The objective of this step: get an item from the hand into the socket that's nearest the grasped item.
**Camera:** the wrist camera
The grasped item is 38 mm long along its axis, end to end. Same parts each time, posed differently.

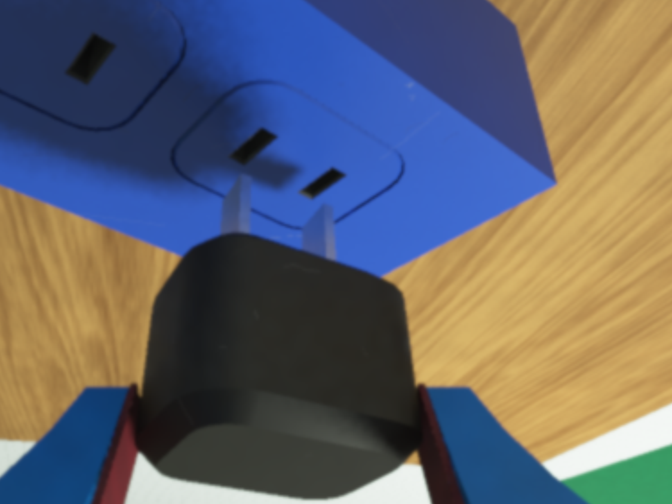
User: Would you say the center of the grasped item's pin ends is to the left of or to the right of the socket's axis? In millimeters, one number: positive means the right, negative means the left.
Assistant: -2
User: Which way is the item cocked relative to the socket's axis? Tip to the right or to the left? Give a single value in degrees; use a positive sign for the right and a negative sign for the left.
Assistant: 0
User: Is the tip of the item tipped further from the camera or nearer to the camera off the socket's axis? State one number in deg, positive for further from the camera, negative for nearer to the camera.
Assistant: 5
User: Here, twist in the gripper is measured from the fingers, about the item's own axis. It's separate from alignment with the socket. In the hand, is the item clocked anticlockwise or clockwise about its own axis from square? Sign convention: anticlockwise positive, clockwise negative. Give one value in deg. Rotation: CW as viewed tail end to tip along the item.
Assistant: -28
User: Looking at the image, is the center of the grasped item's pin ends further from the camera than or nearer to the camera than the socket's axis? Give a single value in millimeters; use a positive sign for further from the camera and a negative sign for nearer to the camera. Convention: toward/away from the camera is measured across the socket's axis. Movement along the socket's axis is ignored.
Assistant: 2
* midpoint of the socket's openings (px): (288, 166)

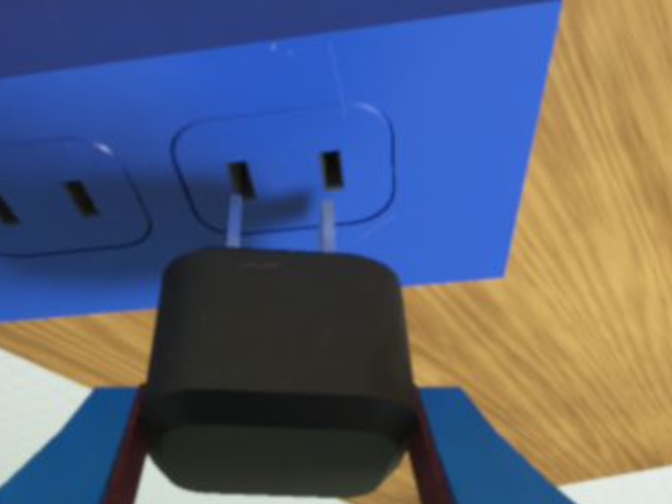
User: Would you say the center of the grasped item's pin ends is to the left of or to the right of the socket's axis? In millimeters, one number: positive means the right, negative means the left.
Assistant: -1
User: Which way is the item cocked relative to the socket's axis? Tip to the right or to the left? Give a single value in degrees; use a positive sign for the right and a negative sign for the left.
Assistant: 1
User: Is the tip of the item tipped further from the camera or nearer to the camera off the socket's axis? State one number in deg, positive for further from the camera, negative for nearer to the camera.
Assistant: 4
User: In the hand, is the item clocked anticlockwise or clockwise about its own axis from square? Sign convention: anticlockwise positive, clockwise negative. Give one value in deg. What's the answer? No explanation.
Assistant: -4
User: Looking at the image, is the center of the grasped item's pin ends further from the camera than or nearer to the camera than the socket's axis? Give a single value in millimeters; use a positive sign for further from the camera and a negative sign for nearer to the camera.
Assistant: 4
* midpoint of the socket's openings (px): (286, 176)

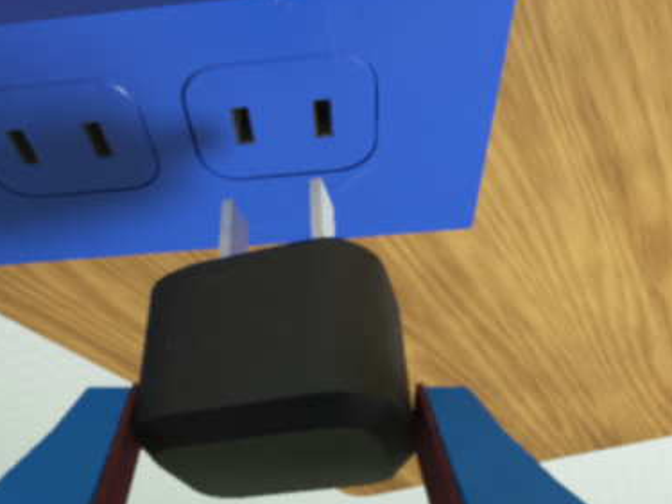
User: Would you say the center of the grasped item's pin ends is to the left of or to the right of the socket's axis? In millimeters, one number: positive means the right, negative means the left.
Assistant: -1
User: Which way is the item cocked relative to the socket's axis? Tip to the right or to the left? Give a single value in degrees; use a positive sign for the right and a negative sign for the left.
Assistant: 0
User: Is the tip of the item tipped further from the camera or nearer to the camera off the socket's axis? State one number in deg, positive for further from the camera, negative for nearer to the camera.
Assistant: -1
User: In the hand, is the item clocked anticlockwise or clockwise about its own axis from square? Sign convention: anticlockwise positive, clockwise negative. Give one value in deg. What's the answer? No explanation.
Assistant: 19
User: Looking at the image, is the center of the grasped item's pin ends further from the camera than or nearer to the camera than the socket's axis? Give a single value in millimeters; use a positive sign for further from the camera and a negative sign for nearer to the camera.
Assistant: -1
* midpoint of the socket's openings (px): (282, 122)

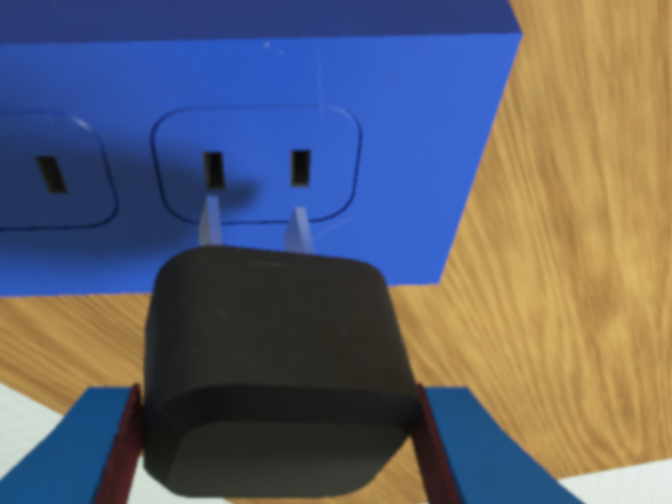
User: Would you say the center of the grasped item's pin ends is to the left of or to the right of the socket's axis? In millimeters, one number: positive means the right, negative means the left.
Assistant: -1
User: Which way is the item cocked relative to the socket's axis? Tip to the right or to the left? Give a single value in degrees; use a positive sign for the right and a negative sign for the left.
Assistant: -5
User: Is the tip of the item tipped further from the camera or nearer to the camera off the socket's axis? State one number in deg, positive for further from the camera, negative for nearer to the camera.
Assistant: 4
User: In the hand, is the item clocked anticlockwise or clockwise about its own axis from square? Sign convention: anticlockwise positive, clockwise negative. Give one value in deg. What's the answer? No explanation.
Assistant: -16
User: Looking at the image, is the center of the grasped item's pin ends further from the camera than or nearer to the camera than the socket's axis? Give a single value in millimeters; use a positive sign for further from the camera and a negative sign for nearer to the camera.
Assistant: 2
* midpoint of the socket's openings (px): (257, 170)

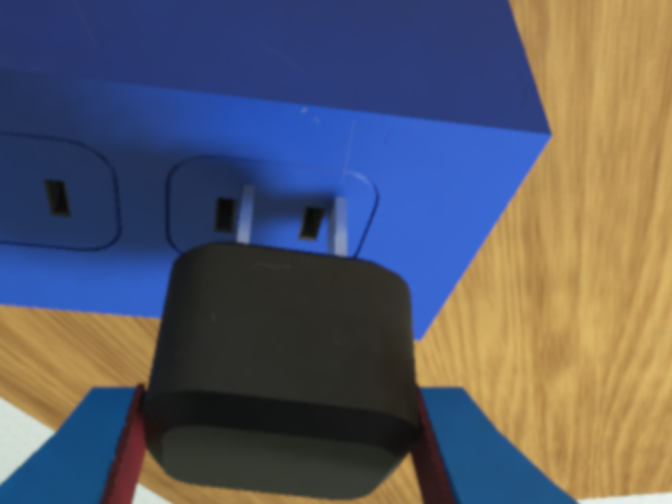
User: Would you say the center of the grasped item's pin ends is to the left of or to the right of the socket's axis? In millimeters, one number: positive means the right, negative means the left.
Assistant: 3
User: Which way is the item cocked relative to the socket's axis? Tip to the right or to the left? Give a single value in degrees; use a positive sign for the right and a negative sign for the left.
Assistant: 3
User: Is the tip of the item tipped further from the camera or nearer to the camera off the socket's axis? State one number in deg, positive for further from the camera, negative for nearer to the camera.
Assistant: 1
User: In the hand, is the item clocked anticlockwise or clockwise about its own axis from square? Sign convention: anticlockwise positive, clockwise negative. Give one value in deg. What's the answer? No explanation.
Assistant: -7
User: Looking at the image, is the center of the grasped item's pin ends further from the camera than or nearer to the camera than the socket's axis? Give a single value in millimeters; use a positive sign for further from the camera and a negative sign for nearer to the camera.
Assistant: -4
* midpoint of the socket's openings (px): (268, 220)

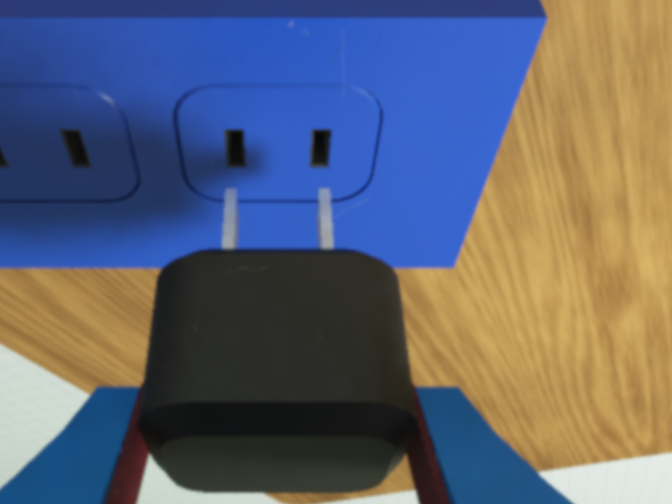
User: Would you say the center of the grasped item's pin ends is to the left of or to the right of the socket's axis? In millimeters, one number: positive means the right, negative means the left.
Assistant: 0
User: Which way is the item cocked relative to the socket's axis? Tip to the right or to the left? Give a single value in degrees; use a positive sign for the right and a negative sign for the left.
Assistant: 0
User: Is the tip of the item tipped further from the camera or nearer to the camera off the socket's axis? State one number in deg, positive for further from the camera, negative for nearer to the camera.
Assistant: 0
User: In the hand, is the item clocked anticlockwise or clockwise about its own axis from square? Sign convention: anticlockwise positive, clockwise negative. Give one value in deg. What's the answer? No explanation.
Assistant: 0
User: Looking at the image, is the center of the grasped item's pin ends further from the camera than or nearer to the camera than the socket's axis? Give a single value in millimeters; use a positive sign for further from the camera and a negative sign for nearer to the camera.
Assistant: 0
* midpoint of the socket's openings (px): (277, 149)

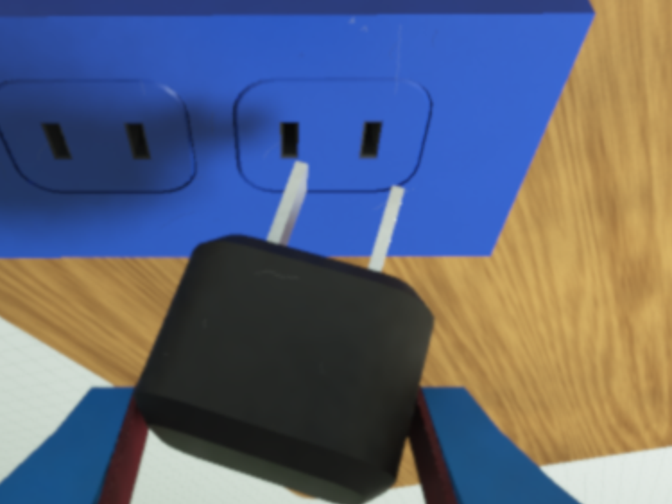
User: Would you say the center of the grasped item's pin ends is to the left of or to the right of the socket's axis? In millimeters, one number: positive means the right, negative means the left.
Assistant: 2
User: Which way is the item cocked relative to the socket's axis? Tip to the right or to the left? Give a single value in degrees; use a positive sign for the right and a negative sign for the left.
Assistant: 19
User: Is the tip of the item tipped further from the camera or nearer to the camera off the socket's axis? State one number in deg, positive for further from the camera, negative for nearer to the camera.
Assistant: -9
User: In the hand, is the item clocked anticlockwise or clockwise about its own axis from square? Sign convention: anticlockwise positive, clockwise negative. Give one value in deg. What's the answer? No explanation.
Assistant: 2
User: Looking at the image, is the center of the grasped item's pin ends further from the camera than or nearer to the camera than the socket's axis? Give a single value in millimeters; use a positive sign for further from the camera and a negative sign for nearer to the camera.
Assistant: -8
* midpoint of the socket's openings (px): (330, 140)

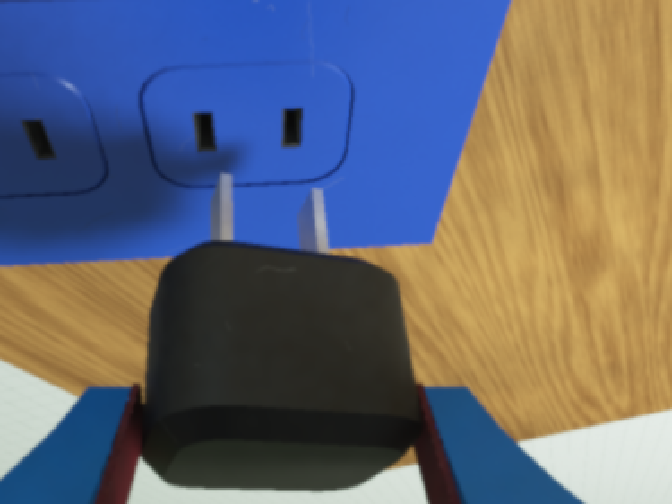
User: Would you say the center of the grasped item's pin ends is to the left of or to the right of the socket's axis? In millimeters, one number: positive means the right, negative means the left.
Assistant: 2
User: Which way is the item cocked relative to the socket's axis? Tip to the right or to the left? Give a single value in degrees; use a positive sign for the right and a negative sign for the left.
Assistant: 1
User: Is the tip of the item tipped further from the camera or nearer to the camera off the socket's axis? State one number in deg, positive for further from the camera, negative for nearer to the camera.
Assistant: -2
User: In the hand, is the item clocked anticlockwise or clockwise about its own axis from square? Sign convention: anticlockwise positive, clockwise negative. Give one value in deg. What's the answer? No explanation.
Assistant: -17
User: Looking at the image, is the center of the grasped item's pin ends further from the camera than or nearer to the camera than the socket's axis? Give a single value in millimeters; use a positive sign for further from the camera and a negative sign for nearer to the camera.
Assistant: 1
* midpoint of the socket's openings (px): (248, 130)
